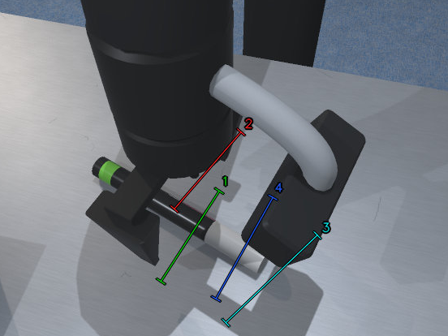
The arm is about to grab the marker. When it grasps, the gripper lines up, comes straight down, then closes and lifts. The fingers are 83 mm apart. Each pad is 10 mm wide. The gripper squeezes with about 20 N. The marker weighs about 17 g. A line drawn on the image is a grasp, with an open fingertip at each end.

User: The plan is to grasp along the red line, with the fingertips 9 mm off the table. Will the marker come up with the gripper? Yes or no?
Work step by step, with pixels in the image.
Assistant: Open fingertips: (174, 208) and (241, 132)
Way in: a finger hits the marker at (167, 201).
Answer: No
